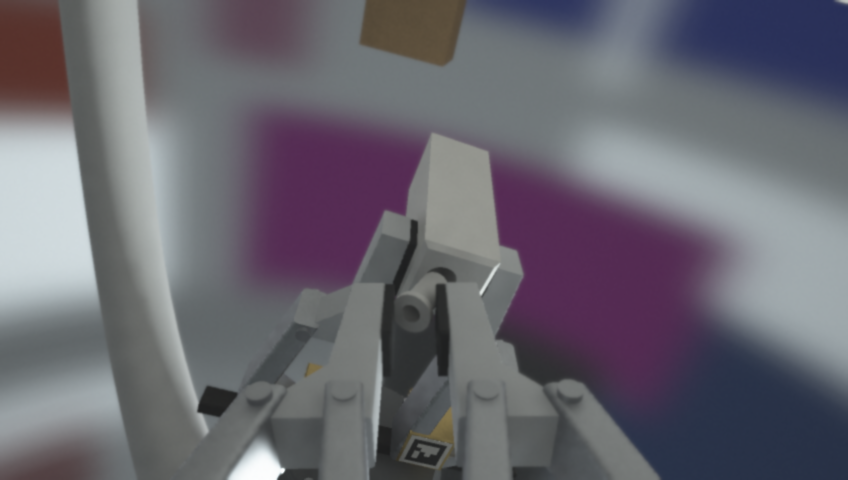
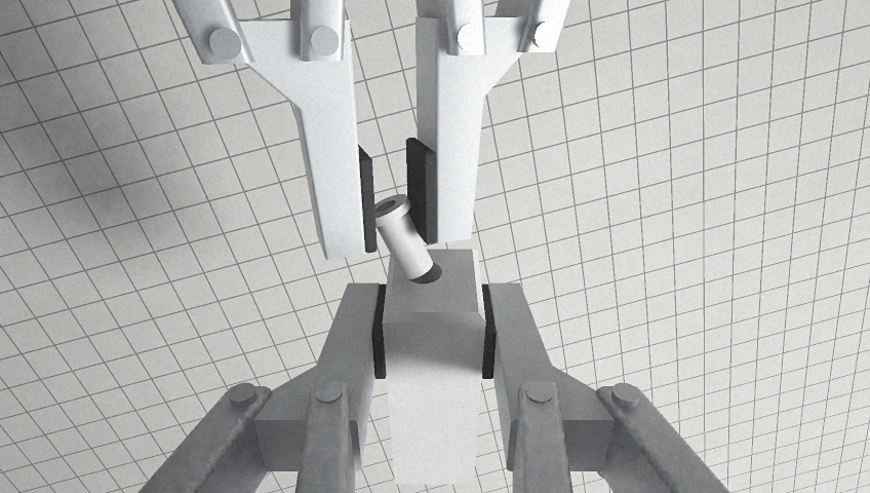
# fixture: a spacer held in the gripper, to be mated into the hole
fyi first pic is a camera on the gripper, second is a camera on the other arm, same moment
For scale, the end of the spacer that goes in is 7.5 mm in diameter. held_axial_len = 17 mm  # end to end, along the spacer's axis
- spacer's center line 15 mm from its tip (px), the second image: [388, 212]
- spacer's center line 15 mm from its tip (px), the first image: [413, 310]
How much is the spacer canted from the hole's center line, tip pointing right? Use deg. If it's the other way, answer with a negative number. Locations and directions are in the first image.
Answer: 19.3
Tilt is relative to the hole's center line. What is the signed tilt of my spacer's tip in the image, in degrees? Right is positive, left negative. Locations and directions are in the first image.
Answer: 19.3°
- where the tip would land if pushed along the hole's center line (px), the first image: [434, 280]
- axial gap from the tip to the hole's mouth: 1.7 mm
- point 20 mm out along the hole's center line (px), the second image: [422, 195]
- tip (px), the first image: [434, 285]
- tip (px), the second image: [417, 269]
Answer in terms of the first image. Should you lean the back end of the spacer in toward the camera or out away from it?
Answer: away
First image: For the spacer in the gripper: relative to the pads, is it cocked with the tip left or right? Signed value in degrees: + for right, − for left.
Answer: 22.5
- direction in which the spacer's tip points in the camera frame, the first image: [0.37, -0.34, 0.86]
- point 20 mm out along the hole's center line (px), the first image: [439, 335]
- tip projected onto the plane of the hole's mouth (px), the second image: [417, 275]
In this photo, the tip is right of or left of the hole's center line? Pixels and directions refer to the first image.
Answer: left
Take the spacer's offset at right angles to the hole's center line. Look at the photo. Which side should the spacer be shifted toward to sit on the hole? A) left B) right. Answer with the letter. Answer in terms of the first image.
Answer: B
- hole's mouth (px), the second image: [423, 271]
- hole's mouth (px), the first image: [440, 279]
